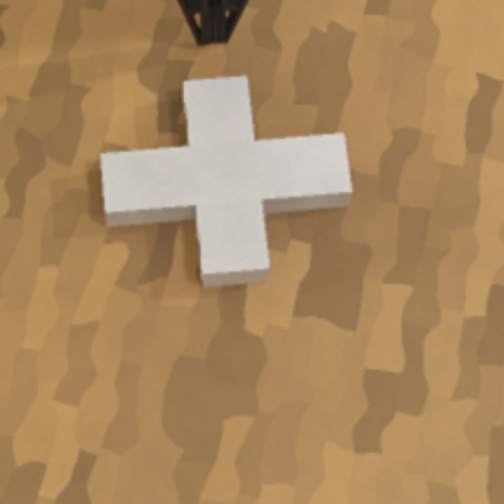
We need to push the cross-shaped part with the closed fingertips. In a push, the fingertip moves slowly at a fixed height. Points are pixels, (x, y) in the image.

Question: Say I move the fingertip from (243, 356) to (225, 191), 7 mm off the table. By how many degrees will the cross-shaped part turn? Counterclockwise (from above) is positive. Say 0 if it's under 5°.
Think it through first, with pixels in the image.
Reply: In the image, it goes mostly up.
The center of mass is at (225, 180).
The push's line passes through the center of mass.
Pushing up, through the center of mass, slides it with almost no turn.
Answer: 0
